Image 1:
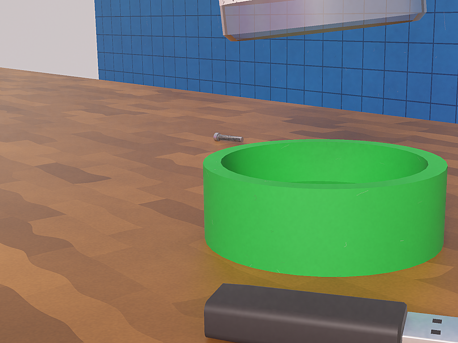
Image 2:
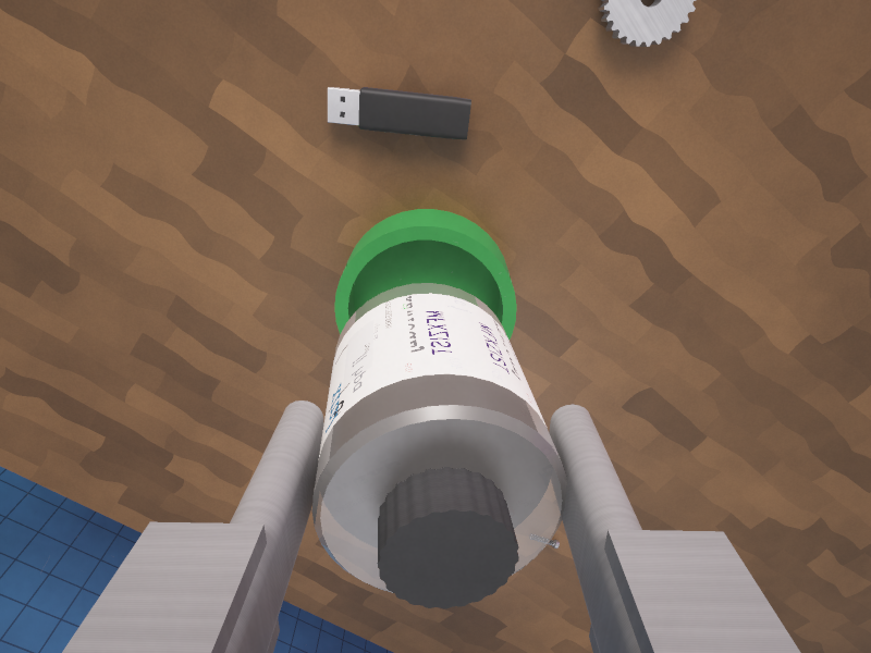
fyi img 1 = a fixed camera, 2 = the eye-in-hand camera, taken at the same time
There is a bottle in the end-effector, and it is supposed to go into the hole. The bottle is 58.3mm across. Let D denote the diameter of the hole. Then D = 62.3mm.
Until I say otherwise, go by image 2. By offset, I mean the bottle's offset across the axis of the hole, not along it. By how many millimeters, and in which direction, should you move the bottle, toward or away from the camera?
1.7 mm away from the camera
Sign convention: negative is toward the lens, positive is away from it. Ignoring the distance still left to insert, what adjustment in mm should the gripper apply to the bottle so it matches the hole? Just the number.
1.7
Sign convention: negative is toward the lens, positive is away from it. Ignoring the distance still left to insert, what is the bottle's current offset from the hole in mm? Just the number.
-1.7
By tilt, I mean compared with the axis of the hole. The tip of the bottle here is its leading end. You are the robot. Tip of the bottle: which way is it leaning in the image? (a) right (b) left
b
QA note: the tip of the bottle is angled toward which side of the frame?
Left
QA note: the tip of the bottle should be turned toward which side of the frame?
Right
